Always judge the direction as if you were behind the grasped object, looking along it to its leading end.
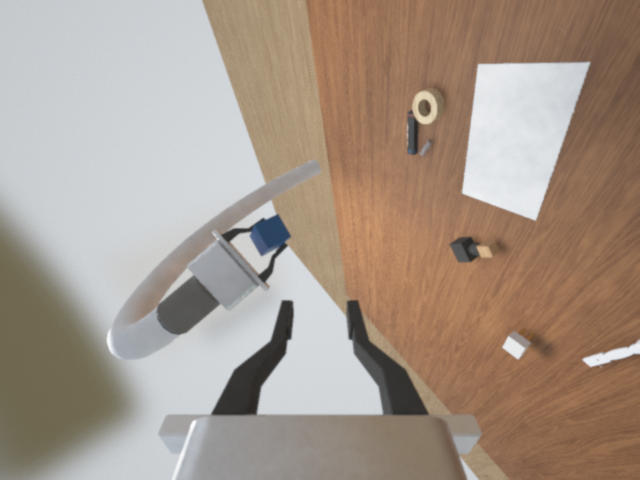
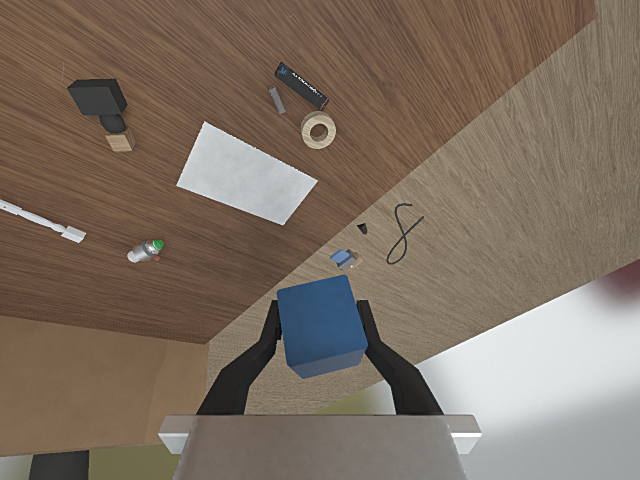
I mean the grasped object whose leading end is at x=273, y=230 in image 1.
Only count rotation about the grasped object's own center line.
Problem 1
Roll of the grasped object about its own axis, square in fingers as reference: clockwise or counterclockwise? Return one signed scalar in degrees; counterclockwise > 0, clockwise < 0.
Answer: +12.5
